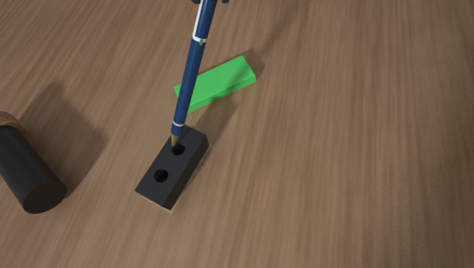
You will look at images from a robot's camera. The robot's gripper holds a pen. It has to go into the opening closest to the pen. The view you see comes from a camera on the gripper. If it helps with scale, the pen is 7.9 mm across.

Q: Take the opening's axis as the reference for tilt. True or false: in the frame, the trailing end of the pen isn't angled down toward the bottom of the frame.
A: True

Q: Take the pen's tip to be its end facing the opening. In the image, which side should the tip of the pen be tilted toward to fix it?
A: Right

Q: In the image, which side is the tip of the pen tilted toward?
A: Left

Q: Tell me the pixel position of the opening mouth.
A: (178, 148)

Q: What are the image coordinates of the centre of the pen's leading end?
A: (172, 149)

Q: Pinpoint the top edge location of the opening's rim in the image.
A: (178, 142)

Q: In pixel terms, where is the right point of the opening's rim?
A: (185, 148)

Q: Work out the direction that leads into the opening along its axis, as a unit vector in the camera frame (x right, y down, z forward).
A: [0.01, 0.37, 0.93]

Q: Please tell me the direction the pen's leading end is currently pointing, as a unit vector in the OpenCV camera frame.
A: [-0.32, 0.69, 0.65]

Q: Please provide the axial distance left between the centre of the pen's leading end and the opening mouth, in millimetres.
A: 1 mm

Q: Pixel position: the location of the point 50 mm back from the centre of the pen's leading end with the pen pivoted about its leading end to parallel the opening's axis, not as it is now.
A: (150, 120)

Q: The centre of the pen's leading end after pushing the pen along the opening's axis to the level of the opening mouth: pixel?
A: (172, 149)

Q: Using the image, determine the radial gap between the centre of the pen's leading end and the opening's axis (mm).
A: 4 mm
